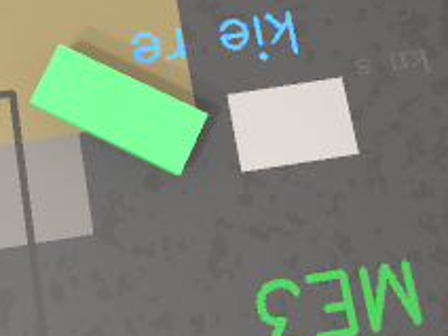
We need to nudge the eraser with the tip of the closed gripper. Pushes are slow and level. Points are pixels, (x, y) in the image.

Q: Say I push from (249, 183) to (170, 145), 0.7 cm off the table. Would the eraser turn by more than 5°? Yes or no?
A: No
